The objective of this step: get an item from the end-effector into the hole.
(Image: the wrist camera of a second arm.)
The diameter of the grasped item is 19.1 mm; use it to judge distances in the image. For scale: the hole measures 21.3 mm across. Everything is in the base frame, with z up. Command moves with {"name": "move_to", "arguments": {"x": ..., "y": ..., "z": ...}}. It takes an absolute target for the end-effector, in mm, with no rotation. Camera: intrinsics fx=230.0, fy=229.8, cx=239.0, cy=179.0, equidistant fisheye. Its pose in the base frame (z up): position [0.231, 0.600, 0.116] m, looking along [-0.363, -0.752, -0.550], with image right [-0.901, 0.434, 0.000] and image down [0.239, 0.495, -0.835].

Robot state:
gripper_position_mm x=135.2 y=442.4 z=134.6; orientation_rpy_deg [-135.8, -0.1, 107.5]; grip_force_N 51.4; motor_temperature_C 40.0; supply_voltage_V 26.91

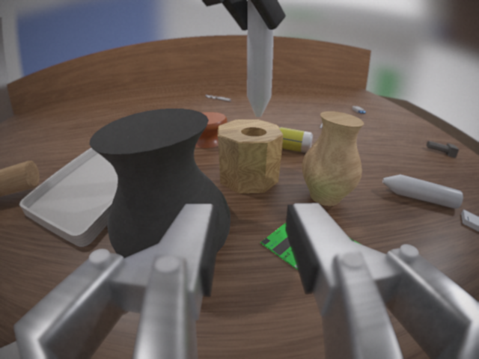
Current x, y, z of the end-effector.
x=135.2 y=442.4 z=134.6
